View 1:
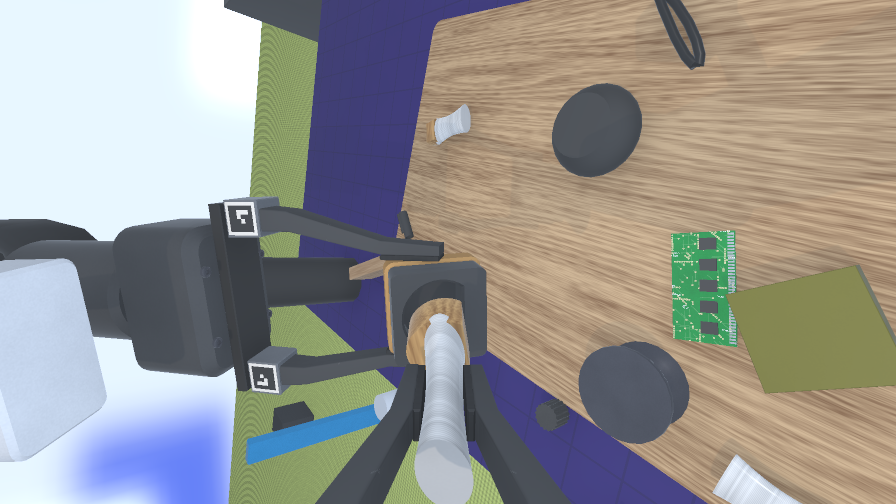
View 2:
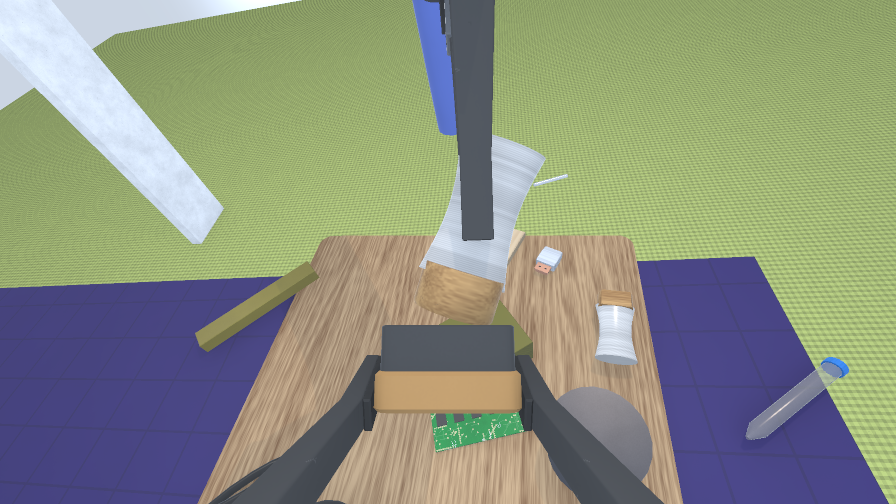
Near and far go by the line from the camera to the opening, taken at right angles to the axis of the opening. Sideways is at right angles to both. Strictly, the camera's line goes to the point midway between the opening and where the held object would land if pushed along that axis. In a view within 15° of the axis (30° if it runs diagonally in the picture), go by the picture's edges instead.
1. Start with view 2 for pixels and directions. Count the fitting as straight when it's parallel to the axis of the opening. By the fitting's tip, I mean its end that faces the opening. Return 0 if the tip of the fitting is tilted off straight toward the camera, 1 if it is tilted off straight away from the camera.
1
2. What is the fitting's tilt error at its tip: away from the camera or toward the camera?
The tip is off by 13° away from the camera.
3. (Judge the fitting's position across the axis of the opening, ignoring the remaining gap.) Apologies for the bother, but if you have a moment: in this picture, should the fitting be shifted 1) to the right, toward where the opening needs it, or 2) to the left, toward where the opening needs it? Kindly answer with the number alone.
2
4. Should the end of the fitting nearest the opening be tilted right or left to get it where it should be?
right
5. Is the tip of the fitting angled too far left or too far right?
Too far left
